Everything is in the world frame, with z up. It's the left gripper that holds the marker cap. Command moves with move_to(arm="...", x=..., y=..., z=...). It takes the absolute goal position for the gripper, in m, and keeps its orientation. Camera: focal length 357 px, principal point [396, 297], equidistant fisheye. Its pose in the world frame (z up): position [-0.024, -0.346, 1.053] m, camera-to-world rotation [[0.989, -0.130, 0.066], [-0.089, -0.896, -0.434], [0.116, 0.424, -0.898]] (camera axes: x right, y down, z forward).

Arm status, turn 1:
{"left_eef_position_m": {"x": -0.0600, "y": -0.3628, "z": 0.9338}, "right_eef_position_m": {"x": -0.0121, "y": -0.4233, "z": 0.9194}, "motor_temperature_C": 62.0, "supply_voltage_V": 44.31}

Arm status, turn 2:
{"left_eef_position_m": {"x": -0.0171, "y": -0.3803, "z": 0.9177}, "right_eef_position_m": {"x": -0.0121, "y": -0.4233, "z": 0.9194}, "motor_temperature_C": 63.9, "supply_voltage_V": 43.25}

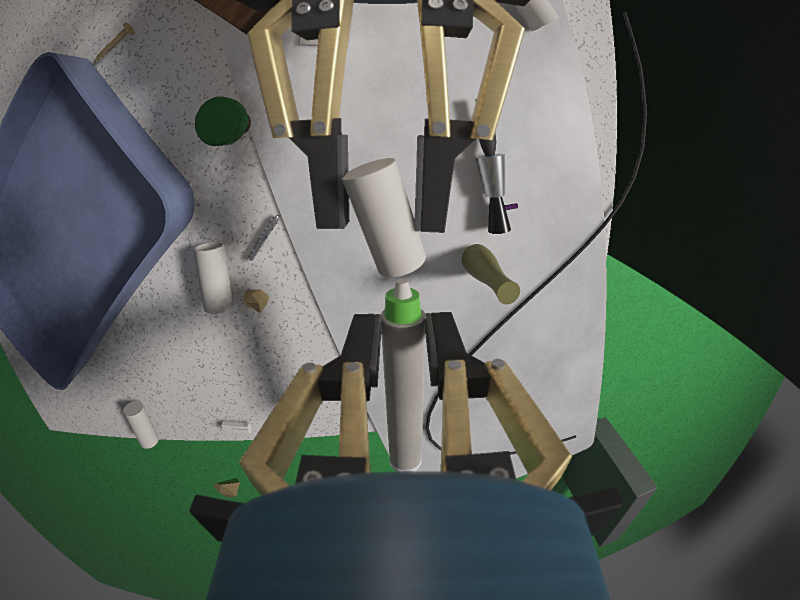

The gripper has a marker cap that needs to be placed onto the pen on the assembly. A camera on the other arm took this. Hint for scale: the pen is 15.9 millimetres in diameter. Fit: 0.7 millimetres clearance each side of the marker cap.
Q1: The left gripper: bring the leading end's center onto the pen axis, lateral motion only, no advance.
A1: move_to(arm="left", x=-0.0176, y=-0.3805, z=0.9214)

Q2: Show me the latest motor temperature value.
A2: 63.9 C
